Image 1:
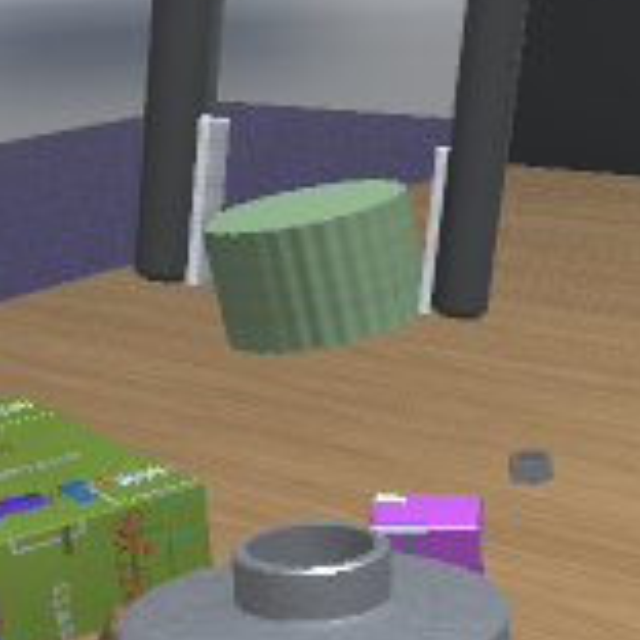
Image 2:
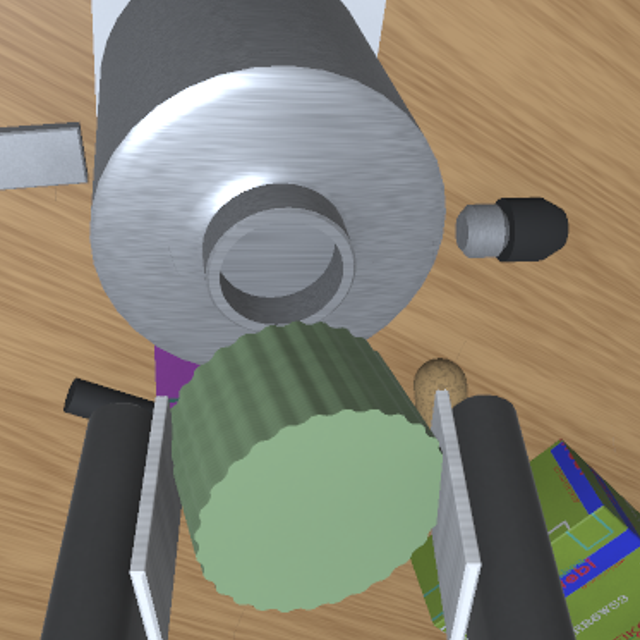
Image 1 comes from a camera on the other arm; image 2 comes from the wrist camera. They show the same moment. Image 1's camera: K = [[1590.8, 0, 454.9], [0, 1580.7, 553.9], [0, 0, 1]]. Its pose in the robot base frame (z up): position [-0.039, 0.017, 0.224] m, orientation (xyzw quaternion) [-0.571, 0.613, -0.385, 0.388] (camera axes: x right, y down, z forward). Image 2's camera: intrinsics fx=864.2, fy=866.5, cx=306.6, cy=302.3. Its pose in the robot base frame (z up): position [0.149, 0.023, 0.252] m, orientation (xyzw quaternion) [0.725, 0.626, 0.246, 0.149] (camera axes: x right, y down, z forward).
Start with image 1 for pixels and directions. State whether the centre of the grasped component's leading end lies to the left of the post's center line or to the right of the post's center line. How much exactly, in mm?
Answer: Right, 5 mm
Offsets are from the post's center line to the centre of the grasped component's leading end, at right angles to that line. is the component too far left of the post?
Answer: no
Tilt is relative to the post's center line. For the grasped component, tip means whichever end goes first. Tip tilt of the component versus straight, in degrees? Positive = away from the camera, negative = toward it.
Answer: +4°
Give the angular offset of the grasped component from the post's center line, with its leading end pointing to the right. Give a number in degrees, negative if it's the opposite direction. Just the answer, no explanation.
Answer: +9
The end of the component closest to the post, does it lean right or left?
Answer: It leans right.
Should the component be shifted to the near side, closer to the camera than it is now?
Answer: No
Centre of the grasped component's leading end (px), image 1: x=328, y=321
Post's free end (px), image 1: x=311, y=544
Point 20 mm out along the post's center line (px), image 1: x=305, y=442
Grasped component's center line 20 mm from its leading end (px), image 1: x=304, y=210
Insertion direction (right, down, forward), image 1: [0.02, 0.95, 0.32]
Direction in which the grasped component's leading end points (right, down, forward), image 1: [0.18, 0.90, 0.39]
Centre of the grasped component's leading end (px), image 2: x=283, y=421
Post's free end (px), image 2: x=282, y=275
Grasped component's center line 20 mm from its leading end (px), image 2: x=325, y=513
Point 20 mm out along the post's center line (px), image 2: x=297, y=339
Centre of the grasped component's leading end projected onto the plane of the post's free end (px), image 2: x=251, y=263
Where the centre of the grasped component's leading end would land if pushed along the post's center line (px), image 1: x=339, y=550
